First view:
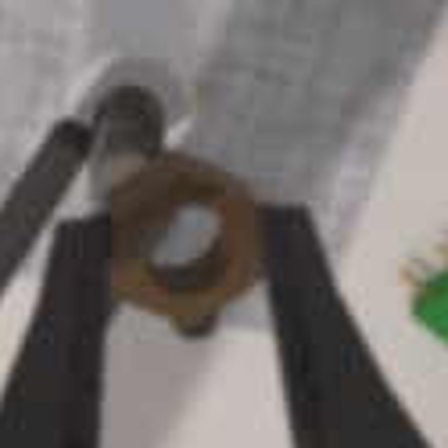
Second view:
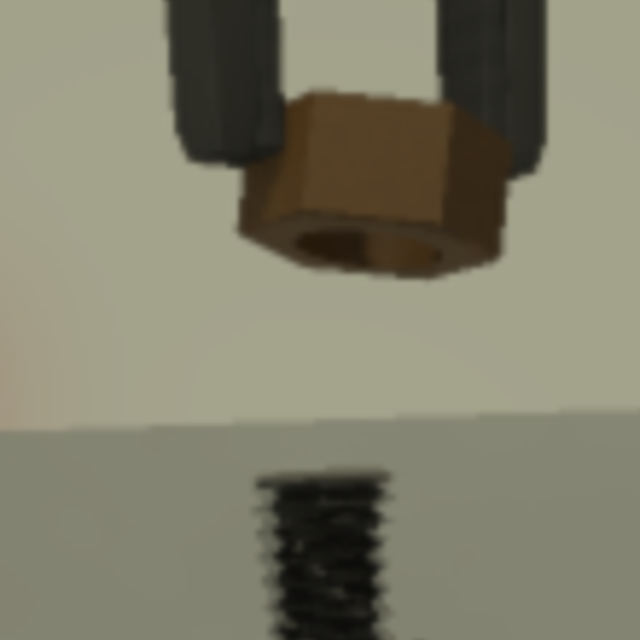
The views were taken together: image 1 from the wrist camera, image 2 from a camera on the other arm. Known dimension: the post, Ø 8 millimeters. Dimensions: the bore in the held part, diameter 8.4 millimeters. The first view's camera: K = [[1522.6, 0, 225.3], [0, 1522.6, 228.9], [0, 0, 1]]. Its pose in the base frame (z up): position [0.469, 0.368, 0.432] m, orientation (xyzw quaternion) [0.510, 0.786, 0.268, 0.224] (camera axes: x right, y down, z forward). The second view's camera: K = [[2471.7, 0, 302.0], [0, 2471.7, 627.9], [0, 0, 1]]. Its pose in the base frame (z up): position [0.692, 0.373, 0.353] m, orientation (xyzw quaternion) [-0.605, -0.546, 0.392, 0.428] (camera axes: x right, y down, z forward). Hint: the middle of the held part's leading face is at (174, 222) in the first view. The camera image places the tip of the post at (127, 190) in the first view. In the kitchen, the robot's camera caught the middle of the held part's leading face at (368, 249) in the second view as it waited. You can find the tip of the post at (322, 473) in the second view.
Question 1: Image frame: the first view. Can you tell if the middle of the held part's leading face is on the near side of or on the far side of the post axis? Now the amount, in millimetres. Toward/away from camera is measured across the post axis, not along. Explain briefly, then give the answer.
The first view: leading end at (174, 222), post at (127, 190)
The second view: leading end at (368, 249), post at (322, 473)
Let g be the gap along the axis, d the offset away from the first view's camera, and s the offset to the right in the first view
s ≈ 4.4 mm
In the first view it looks 2.7 mm out along the axis: 0.37 g + 0.93 d - 0.04 s = 2.7
In the second view it looks 12.3 mm out along the axis: 1.0 g + 0.05 d - 0.03 s = 12.3
Solving: g = 12.5 mm, d = -1.9 mm
Answer: Near side, 1.9 mm
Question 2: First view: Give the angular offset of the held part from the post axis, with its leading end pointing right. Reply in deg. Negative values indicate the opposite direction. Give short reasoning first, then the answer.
Leading end at (174, 222)
10 mm back along its center line: (195, 267)
If it were straight, that would be at (175, 268)
The difference has a component of 19.5 px right
At about 11.86 px/mm, that's 19.5 / 11.86 = 1.6 mm
Its back end leans asin(1.6 / 10) = 9° that way, so its leading end points left
Answer: -9
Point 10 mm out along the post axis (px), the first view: (126, 231)
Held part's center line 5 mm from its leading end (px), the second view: (377, 162)
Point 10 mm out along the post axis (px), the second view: (315, 288)
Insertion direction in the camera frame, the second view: [0.04, 1.00, 0.00]
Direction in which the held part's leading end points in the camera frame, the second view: [-0.10, 0.99, -0.08]
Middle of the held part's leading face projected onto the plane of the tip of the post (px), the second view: (376, 475)
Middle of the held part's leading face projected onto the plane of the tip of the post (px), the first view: (171, 172)
